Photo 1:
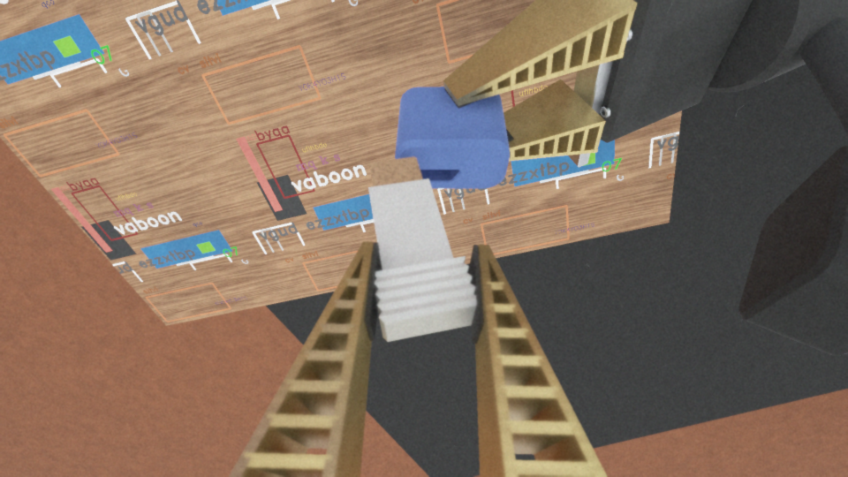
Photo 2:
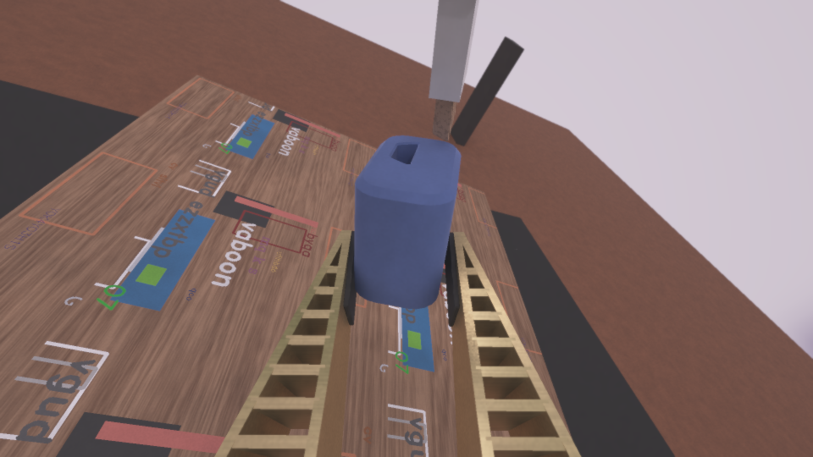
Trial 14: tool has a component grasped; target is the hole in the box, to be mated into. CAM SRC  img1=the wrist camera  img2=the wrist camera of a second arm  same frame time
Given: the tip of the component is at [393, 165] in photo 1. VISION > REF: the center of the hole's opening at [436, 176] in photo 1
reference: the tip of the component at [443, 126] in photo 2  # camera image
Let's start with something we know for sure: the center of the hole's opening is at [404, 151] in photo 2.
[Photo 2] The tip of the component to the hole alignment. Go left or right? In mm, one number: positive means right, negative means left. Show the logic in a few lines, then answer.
Leading end at [443, 126], hole at [404, 151]
Gap along the axis ≈ 3.6 mm
Pushed straight in, it lands at [441, 138]
Its miss has a component of 35.1 px right
Scale that way ≈ 3.48 px/mm
Offset = 35.1 / 3.48 = 10.1 mm
=> -10.1
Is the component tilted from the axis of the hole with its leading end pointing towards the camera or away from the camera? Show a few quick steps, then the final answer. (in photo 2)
If it were straight, the component would be seen about 74° from end-on
It's seen about 61° from end-on
Its back end leans 74 - 61 = 13° towards the camera, so its leading end points away from the camera
=> Away
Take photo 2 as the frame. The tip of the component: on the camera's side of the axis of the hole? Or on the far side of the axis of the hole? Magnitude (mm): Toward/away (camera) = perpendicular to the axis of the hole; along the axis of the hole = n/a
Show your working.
Photo 2: leading end at [443, 126], hole at [404, 151]
Photo 1: leading end at [393, 165], hole at [436, 176]
Let g be the gap along the axis, d the offset away from photo 2's camera, and s the offset to the right in photo 2
s ≈ 10.1 mm
In photo 2 it looks 8.1 mm out along the axis: 0.94 g + 0.35 d - 0.02 s = 8.1
In photo 1 it looks -14.9 mm across the axis (right is positive): -1.0 d - 0.09 s = -14.9
Solving: g = 3.6 mm, d = 14.0 mm
=> 14.0 mm to the far side
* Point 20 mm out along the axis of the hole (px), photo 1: [436, 218]
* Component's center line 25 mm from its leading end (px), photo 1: [406, 220]
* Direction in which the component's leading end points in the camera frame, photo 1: [-0.21, -0.79, 0.58]
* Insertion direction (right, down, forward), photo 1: [0.02, -0.81, 0.59]
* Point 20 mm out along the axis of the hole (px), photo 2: [411, 71]
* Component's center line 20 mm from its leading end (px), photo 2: [452, 57]
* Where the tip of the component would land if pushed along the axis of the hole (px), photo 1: [393, 157]
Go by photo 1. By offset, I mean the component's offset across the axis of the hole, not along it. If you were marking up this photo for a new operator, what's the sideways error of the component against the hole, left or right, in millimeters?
Left, 15.5 mm
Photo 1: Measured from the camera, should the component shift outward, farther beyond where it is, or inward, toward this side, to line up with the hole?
Outward
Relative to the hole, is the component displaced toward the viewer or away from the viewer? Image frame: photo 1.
Toward the viewer
